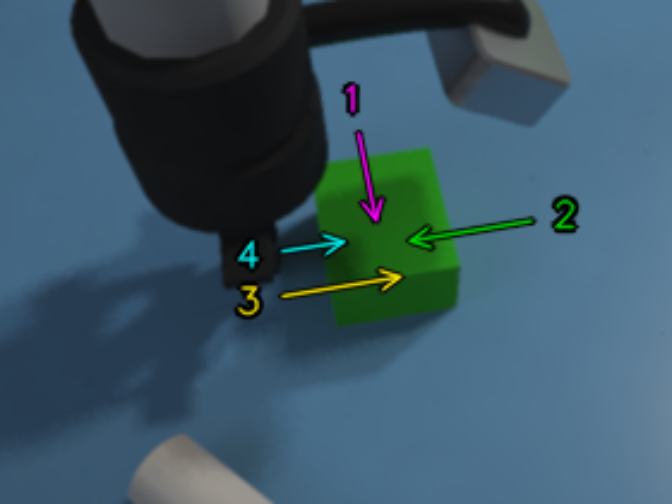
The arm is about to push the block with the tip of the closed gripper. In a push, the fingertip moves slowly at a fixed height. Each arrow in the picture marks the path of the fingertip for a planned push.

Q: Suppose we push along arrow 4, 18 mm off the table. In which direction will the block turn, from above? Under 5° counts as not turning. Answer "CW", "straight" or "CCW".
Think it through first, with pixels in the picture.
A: The push goes from [281, 251] to [343, 241].
In the picture, it goes mostly right.
The center of mass is at [383, 236].
The push's line passes through the center of mass.
Pushing right, through the center of mass, slides it with almost no turn.
Answer: straight
